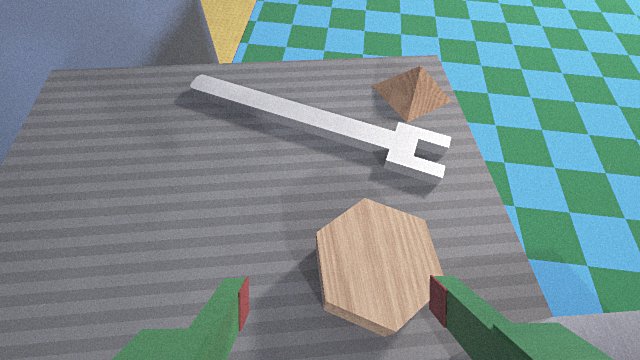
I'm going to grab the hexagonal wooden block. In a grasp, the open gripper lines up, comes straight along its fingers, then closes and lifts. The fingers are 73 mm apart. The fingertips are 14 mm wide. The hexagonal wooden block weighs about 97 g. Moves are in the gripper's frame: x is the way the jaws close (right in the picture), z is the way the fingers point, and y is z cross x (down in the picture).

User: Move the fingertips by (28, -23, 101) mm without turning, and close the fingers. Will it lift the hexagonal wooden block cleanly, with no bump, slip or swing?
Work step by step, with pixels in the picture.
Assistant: Open fingertips: (314, 202) and (414, 202)
Their height above the table: 27 mm
Way in: clear.
The fingers overlap it by 11 mm from their tips.
They meet a corner or a slope.
That's too steep for friction to hold.
Answer: No

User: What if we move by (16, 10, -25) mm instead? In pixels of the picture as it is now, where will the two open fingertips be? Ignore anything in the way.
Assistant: (284, 356) and (504, 352)

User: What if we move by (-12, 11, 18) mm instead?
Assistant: (231, 301) and (389, 299)
